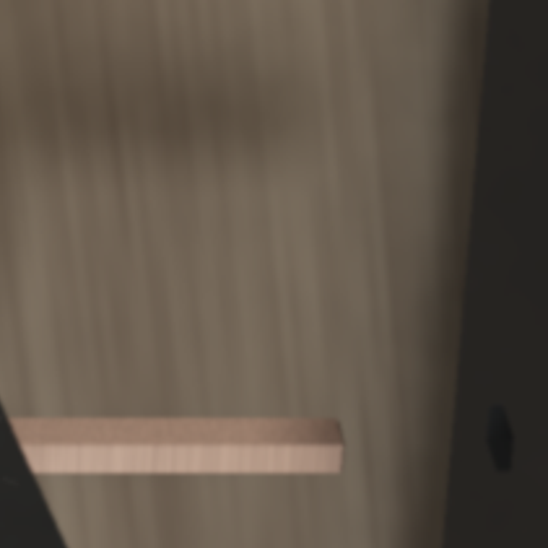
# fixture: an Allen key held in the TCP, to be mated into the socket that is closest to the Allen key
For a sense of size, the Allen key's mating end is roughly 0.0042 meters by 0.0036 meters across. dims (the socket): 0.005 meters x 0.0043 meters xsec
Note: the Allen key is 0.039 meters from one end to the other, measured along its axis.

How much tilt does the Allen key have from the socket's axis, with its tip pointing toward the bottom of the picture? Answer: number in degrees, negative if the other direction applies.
0
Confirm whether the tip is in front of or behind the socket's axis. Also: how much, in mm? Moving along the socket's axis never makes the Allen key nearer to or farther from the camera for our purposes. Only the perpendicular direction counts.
3.7 mm behind
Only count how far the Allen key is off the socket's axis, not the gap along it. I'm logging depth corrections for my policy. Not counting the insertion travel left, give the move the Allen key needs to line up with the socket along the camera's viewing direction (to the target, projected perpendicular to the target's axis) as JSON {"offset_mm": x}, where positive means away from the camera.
{"offset_mm": -3.7}
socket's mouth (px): [499, 438]
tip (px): [337, 445]
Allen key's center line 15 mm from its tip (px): [122, 445]
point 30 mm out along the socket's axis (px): [56, 438]
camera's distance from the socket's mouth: 12.7 cm
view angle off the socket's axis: 69 deg
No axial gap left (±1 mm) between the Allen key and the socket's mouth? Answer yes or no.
no
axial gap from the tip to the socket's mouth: 10.0 mm
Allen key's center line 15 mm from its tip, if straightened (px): [122, 445]
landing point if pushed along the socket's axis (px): [480, 445]
